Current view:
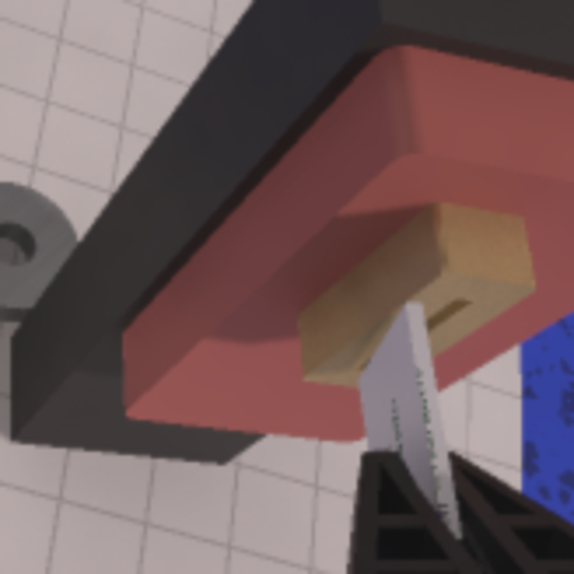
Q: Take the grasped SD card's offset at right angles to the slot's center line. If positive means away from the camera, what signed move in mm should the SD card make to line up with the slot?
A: +2.4 mm

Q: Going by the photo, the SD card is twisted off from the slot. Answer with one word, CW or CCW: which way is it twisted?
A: CCW

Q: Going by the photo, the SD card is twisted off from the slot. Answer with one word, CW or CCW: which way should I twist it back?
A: CW

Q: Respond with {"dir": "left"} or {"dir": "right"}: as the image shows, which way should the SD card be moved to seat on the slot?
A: {"dir": "right"}

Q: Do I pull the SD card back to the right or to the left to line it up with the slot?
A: right
